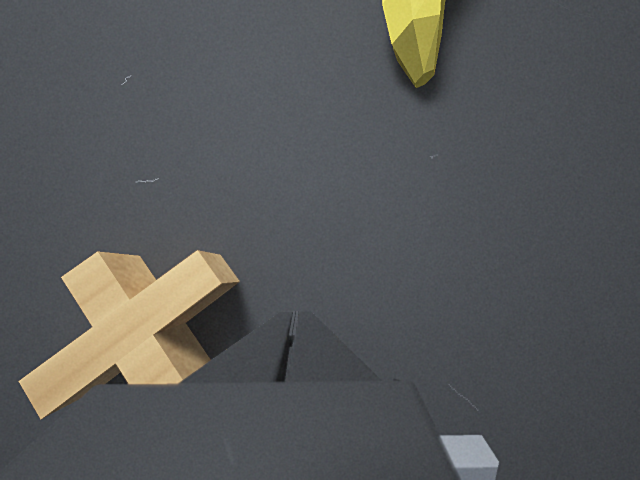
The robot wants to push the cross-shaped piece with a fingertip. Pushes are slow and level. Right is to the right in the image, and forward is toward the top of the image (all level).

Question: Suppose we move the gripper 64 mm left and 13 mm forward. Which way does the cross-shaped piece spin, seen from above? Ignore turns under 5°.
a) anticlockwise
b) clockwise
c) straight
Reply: a
